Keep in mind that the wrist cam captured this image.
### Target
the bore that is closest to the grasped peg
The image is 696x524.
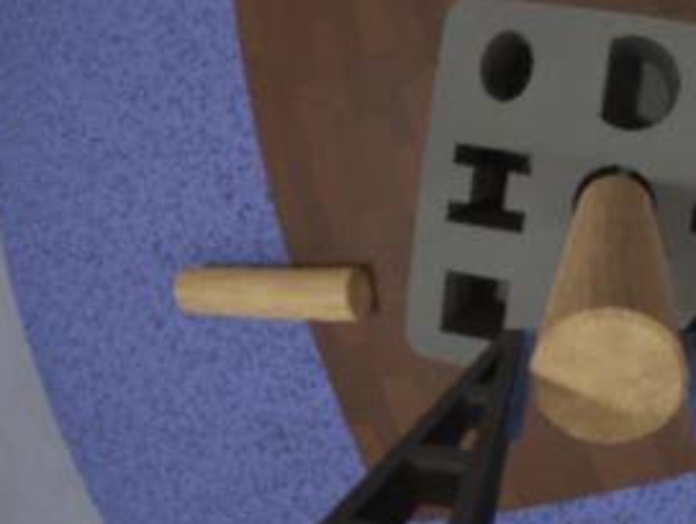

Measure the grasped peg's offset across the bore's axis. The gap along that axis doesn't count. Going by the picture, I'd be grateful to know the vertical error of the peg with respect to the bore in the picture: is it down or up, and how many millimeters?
Down, 2 mm

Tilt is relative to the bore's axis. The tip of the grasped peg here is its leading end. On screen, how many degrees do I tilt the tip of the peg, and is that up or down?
8.7°, down

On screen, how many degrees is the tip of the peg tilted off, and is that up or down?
8.7°, up
